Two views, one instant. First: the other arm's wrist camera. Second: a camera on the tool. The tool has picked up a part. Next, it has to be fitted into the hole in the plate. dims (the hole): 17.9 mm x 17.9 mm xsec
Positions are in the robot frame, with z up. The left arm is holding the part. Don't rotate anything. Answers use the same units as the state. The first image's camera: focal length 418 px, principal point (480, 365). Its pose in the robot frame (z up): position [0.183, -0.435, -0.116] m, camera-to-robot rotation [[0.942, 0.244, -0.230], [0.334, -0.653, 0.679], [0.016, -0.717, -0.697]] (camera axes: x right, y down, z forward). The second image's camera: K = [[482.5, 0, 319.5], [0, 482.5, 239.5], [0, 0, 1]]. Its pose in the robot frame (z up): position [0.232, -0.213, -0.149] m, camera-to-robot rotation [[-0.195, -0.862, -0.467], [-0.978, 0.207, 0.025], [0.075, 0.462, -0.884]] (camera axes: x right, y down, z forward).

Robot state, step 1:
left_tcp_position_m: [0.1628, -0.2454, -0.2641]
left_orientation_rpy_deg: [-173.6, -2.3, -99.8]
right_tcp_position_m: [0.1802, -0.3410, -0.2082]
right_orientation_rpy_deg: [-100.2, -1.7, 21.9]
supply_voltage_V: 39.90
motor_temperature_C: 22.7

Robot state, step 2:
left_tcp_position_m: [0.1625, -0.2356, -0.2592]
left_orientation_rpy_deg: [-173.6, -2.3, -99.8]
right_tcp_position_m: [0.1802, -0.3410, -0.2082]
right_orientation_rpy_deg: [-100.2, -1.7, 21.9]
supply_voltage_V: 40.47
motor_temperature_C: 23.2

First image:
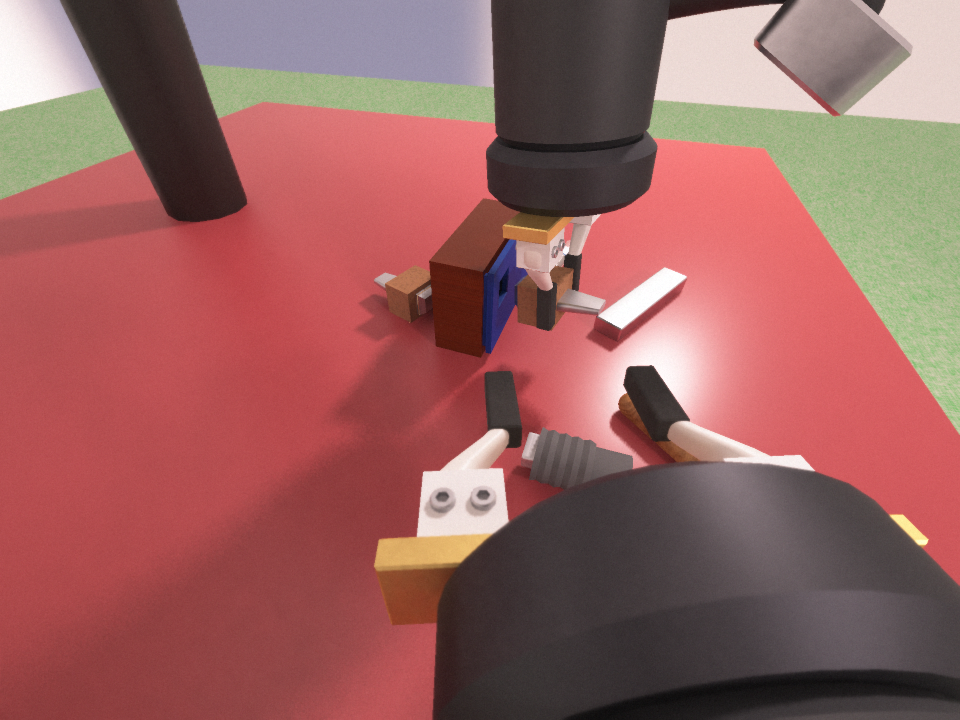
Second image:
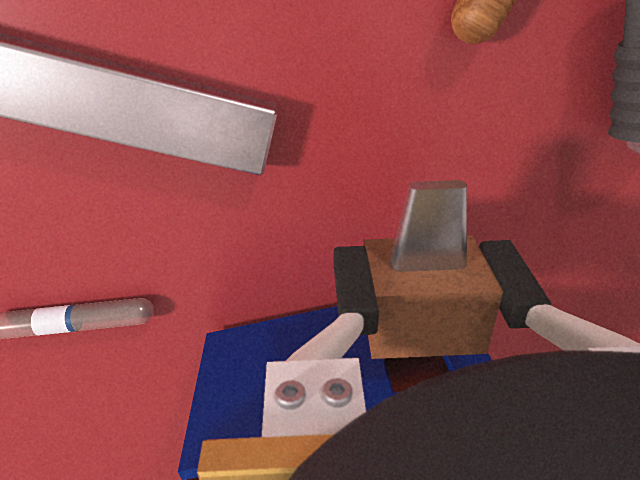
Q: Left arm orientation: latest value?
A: [-173.6, -2.3, -99.8]
